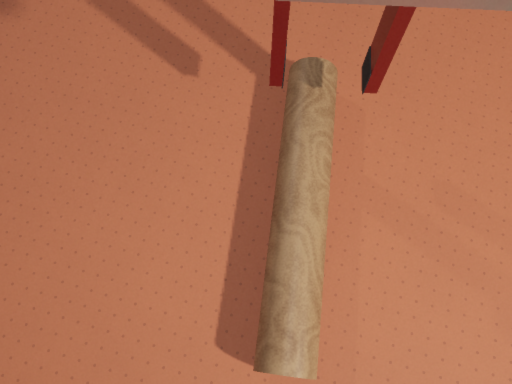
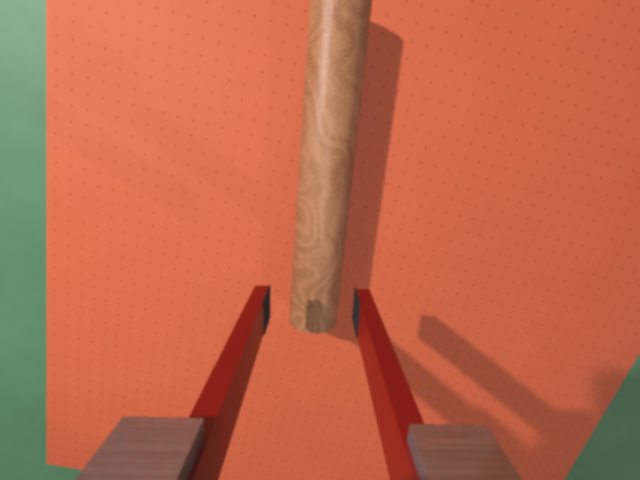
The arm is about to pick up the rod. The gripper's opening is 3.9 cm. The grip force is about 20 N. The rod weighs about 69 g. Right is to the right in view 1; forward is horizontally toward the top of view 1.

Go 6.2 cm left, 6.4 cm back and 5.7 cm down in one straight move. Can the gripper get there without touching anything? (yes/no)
no
